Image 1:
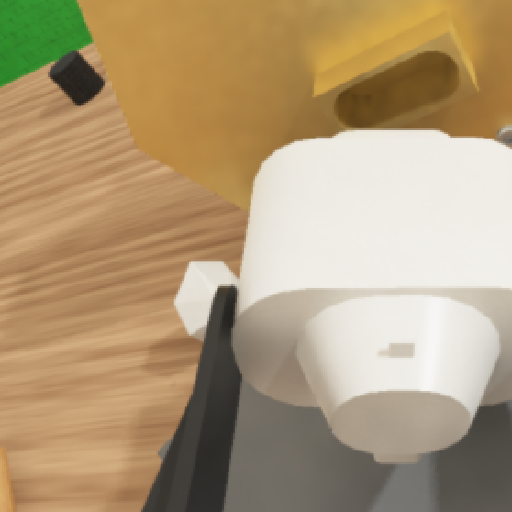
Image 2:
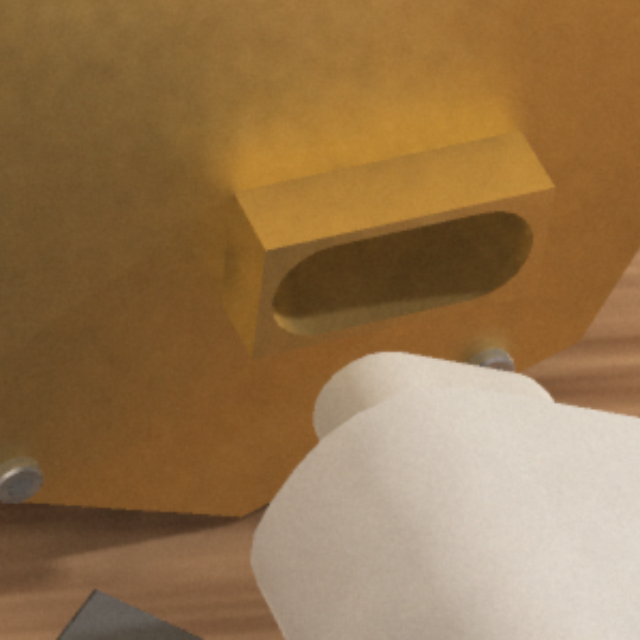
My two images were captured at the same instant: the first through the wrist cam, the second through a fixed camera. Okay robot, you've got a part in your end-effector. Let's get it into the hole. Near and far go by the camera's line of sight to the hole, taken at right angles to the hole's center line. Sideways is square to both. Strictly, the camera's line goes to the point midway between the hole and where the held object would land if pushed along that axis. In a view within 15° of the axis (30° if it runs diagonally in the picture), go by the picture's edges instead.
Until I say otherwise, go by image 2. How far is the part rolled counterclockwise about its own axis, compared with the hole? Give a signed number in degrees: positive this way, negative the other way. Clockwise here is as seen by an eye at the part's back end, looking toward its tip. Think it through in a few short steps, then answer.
Across its tip, its midline runs from [397, 446] to [459, 362]
Matched to the hole, that would run from [422, 445] to [435, 363]
So it's rolled about 28° clockwise
So: -28
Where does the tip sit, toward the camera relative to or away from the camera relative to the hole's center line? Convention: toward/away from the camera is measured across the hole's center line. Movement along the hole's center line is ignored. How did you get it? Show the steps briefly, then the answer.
Image 2: tip at [428, 405], hole at [403, 273]
Image 1: tip at [390, 154], hole at [395, 94]
Let g be the gap along the axis, d the offset away from image 2's camera, and s the offset to the right in image 2
s ≈ -4.8 mm
In image 2 it looks 13.9 mm out along the axis: 0.78 g + 0.62 d = 13.9
In image 1 it looks -1.8 mm across the axis (right is positive): 0.77 d + 0.64 s = -1.8
Solving: g = 16.5 mm, d = 1.7 mm
So: away
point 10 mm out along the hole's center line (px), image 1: [396, 119]
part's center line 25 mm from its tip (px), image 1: [393, 229]
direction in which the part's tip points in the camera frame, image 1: [0.00, -0.76, 0.65]
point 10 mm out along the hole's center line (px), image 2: [439, 334]
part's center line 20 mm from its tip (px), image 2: [502, 535]
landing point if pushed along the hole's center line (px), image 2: [370, 303]
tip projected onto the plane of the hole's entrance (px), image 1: [389, 113]
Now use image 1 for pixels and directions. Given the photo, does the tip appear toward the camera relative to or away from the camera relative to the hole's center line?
away
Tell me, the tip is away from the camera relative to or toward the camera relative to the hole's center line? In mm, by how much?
4.8 mm away
